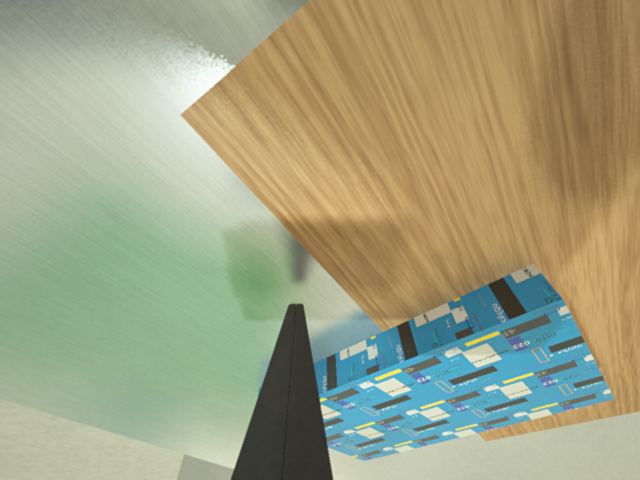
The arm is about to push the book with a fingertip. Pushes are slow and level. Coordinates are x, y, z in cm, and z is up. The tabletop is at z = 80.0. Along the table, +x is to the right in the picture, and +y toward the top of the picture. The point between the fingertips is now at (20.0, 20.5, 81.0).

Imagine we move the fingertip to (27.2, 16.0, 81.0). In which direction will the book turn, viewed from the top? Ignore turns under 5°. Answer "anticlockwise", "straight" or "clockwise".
clockwise

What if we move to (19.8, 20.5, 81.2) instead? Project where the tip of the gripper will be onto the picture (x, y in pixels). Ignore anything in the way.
(291, 313)

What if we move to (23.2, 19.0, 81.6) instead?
(363, 339)

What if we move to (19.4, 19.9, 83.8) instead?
(277, 375)

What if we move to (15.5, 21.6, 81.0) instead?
(192, 295)

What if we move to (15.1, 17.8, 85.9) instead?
(167, 456)
